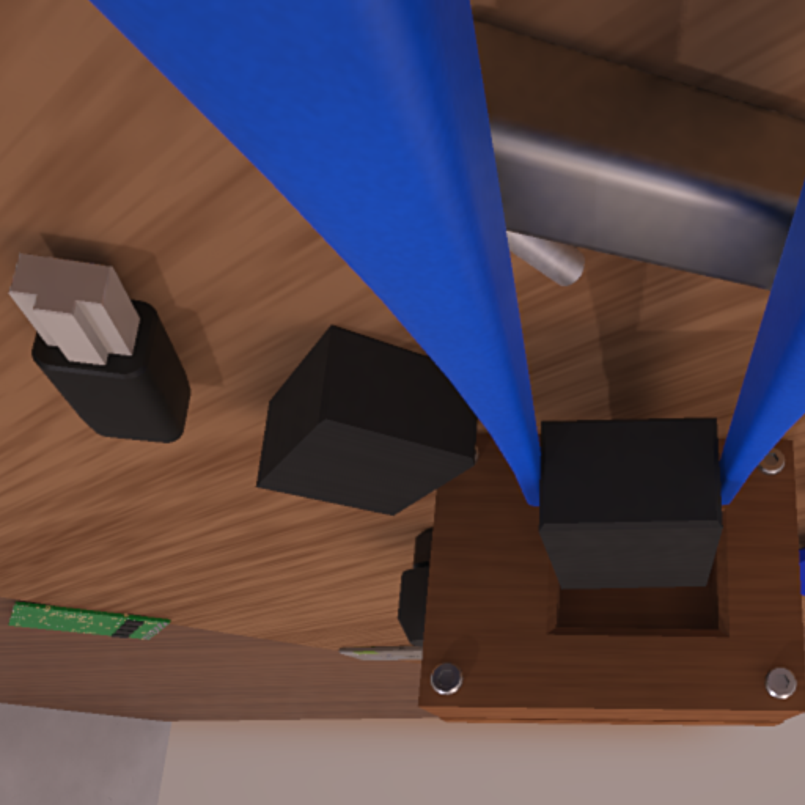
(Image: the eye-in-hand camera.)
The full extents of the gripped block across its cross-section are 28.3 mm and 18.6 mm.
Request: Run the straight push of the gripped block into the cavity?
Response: No. Tilt the gripped block's tail end 3° right, pivoting on its leading end. Move the gripped block 2.8 mm toward the camera. Then push it straight in.

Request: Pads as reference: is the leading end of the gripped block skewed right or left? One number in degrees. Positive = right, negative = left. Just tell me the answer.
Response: 3
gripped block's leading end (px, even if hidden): [633, 543]
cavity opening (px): [638, 569]
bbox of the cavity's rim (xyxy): [555, 513, 720, 627]
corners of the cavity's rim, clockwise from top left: [559, 513], [717, 516], [720, 627], [555, 625]
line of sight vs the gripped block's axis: 17°
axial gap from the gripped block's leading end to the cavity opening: 8.9 mm
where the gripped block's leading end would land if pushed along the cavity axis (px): [631, 555]
